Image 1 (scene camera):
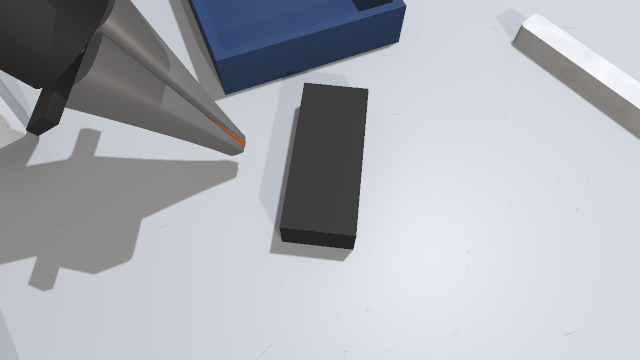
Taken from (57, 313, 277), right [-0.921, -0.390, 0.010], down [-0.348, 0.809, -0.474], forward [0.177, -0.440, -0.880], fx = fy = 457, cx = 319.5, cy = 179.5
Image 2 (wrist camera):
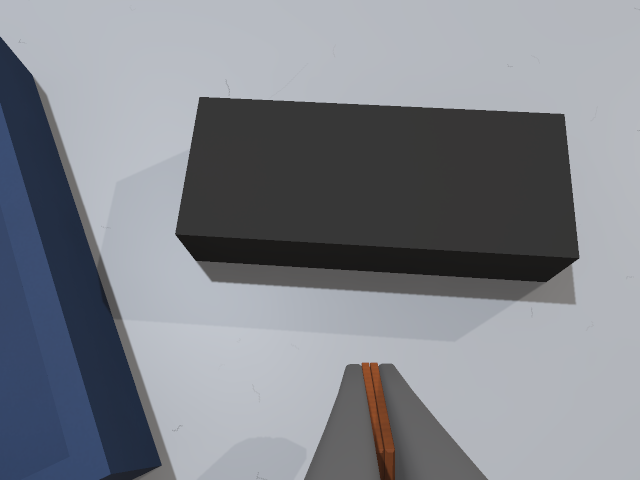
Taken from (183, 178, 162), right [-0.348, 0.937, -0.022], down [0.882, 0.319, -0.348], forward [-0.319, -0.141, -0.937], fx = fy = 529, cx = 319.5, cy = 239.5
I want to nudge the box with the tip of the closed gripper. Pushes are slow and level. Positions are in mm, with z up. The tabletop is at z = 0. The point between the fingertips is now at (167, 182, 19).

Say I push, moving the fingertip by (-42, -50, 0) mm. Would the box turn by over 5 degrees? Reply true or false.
true

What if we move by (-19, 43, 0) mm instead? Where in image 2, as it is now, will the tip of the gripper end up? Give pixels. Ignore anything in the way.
(550, 370)

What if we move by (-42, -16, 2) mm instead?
(363, 217)

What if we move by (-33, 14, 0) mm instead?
(454, 284)

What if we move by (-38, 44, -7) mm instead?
(557, 308)

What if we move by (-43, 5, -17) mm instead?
(425, 259)

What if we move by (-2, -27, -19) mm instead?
(283, 348)
